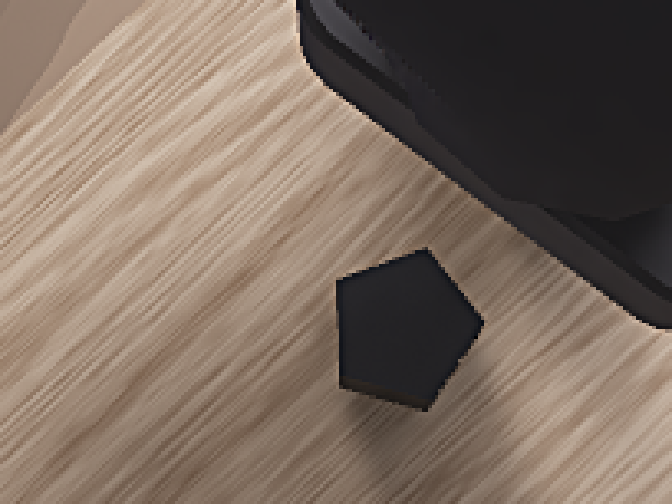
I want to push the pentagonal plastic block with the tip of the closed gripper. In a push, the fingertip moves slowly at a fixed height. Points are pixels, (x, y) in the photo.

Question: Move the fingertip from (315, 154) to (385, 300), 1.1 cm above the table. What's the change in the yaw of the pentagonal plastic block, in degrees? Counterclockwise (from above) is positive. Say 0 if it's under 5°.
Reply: 0

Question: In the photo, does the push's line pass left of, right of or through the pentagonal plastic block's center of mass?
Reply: Through it

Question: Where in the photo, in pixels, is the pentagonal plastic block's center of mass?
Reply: (402, 332)

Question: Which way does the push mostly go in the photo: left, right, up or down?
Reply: down
